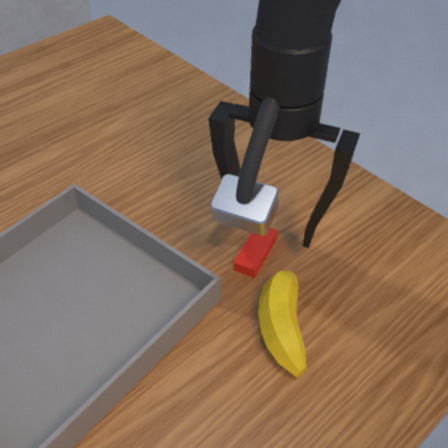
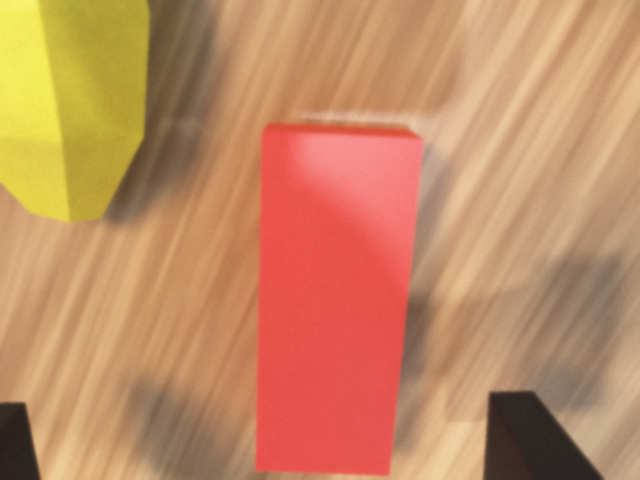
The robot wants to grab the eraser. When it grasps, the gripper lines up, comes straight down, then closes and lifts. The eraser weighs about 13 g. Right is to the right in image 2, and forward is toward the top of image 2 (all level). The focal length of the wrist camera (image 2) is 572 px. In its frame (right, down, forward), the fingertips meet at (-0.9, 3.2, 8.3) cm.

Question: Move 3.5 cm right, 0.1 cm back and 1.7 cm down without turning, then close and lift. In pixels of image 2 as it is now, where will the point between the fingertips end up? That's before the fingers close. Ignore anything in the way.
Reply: (472, 404)

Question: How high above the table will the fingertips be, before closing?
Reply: 0.6 cm

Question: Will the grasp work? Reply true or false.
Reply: false
